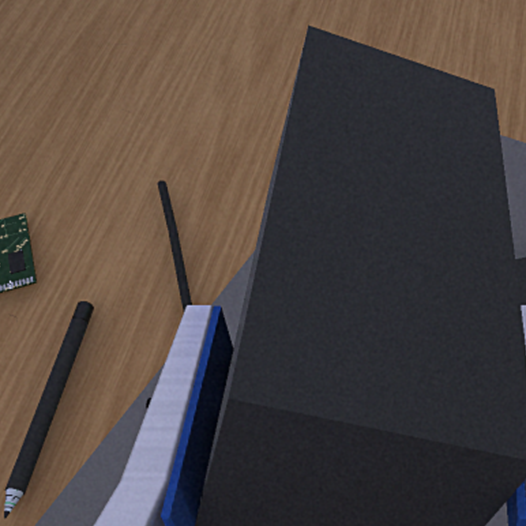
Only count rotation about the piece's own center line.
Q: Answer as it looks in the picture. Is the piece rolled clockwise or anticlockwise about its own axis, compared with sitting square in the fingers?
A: Clockwise
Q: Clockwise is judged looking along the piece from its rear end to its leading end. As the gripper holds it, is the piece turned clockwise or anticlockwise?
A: Clockwise
